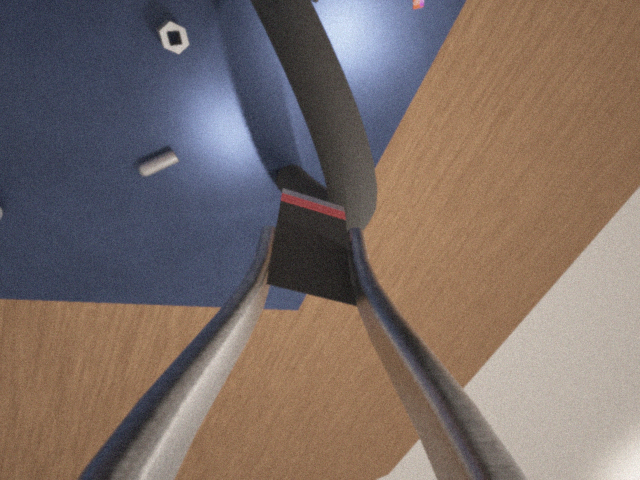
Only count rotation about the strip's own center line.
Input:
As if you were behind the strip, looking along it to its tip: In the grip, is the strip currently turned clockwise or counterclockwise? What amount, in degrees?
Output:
Clockwise, 18°
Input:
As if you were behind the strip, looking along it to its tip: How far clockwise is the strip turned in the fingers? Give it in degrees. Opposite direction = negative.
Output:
+18
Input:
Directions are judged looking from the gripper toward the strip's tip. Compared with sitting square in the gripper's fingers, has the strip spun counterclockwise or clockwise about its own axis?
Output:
Clockwise
